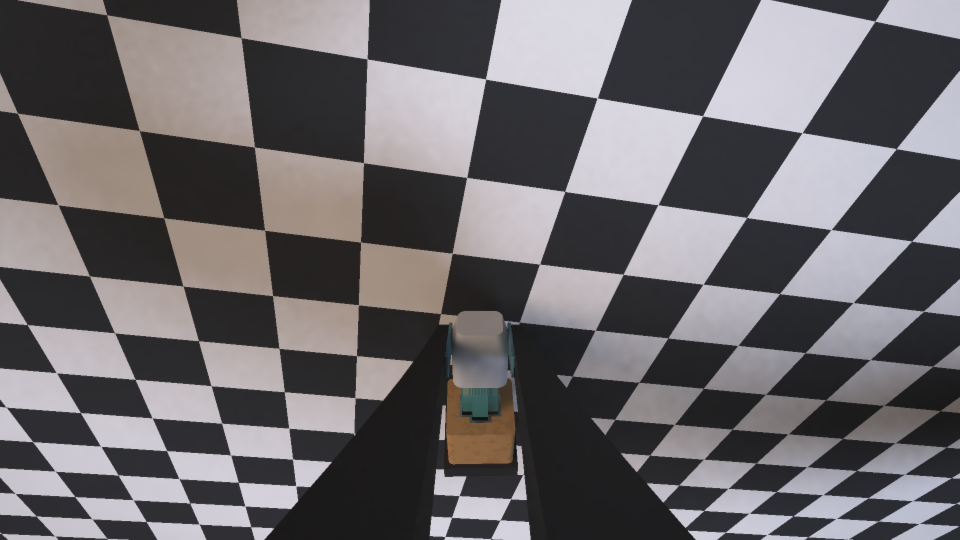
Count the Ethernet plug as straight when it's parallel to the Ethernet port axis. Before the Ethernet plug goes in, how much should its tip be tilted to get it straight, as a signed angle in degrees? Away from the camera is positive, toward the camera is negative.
+6°
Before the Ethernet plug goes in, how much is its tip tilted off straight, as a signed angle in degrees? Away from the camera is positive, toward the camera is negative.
-6°
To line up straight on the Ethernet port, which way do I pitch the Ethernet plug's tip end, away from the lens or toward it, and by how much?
Away from the lens, 6°
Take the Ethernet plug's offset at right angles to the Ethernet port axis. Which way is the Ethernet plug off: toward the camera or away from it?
Toward the camera, 0.8 mm.
